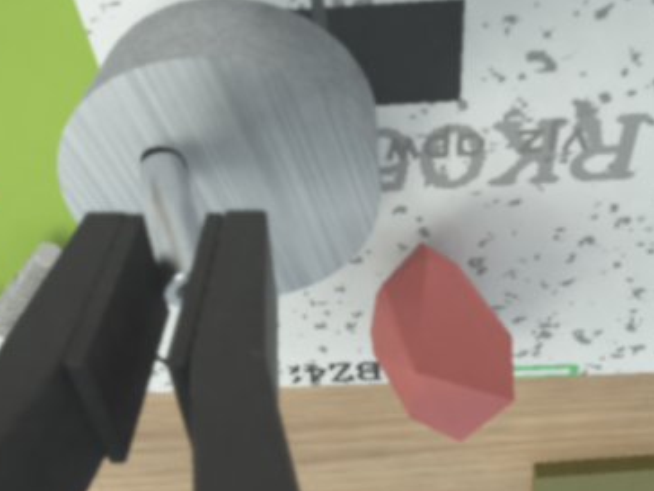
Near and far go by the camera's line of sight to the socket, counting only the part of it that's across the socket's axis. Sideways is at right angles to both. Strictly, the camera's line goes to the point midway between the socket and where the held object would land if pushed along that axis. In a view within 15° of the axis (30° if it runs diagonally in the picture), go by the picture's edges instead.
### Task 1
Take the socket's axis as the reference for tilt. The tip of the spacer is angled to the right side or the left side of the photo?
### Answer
It is angled to the left side.
